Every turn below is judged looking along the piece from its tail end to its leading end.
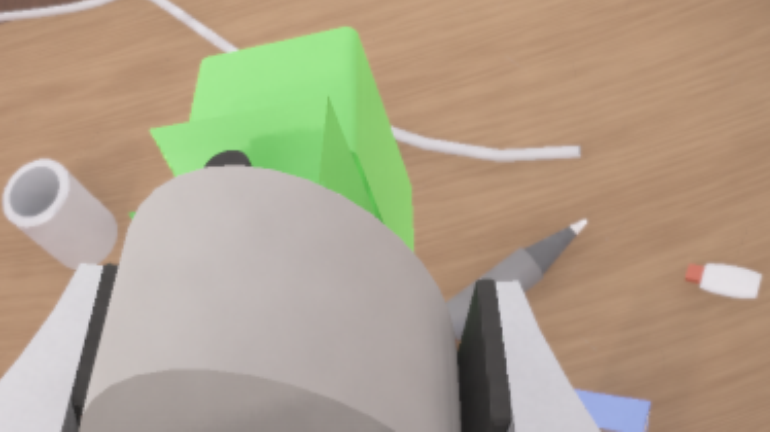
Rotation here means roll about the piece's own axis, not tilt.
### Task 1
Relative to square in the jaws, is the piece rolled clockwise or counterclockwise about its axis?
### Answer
counterclockwise
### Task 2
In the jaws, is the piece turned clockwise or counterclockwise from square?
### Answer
counterclockwise
